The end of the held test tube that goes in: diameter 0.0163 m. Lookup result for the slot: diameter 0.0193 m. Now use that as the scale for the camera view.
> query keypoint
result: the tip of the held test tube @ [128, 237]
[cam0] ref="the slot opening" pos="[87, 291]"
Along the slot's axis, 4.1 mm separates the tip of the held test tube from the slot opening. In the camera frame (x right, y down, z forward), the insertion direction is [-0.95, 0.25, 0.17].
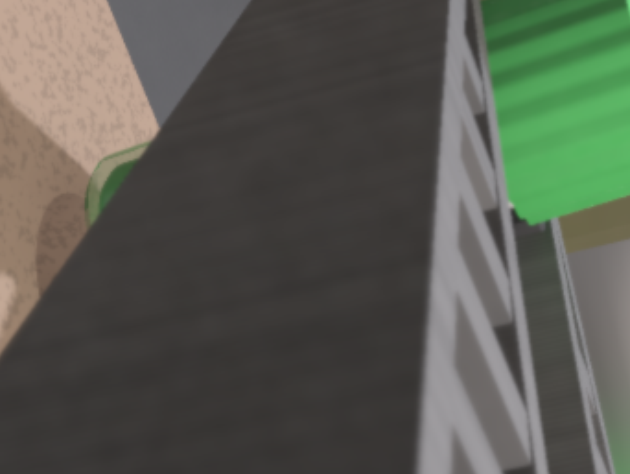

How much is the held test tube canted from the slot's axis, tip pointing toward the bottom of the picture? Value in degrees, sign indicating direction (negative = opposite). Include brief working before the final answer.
Tip at [128, 237]
30 mm back along its center line: [412, 143]
If it were straight, that would be at [424, 163]
The difference has a component of 21.4 px toward the top of the picture
At about 10.9 px/mm, that's 21.4 / 10.9 = 2.0 mm
Its tail end leans asin(2.0 / 30) = 4° that way, so its tip points toward the bottom of the picture
So: 4
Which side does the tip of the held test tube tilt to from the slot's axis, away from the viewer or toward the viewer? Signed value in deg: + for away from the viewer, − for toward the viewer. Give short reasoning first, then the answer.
Tip at [128, 237]
30 mm back along its center line: [412, 143]
If it were straight, that would be at [424, 163]
The difference has a component of 5.7 px toward the viewer
At about 2.11 px/mm, that's 5.7 / 2.11 = 2.7 mm
Its tail end leans asin(2.7 / 30) = 5° that way, so its tip points away from the viewer
So: 5
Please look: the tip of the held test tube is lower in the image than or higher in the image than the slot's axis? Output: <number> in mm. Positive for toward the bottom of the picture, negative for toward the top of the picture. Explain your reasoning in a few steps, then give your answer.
Tip at [128, 237], slot at [87, 291]
Gap along the axis ≈ 4.1 mm
Pushed straight in, it lands at [89, 247]
Its miss has a component of 43.1 px toward the top of the picture
Scale that way ≈ 10.47 px/mm
Offset = 43.1 / 10.47 = 4.1 mm
So: -4.1
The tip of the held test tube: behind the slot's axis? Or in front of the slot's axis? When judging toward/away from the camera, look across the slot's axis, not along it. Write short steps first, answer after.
Tip at [128, 237], slot at [87, 291]
Gap along the axis ≈ 4.1 mm
Pushed straight in, it lands at [89, 247]
Its miss has a component of 11.4 px away from the viewer
Scale that way ≈ 4.59 px/mm
Offset = 11.4 / 4.59 = 2.5 mm
So: Behind
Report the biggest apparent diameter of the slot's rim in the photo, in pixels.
204
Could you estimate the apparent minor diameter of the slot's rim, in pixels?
90
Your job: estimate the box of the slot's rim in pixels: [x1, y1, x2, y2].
[36, 193, 133, 393]
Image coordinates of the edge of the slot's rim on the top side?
[65, 193]
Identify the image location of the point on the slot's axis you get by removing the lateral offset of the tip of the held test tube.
[127, 282]
